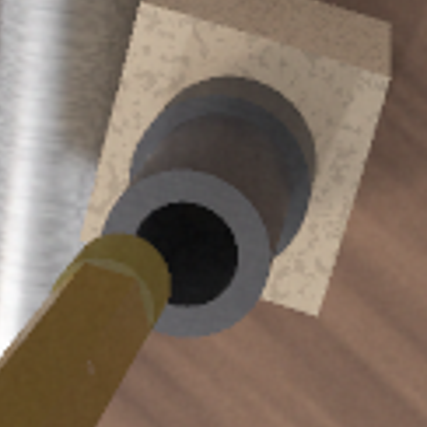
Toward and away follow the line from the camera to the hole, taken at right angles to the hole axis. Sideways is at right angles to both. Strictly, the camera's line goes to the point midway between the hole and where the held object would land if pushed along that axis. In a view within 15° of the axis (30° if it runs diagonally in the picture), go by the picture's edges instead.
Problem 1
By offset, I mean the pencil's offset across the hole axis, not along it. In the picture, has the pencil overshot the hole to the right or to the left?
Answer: It has overshot to the left.
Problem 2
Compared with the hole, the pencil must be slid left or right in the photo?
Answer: Right
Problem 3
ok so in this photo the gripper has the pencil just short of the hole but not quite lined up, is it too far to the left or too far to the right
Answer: too far to the left
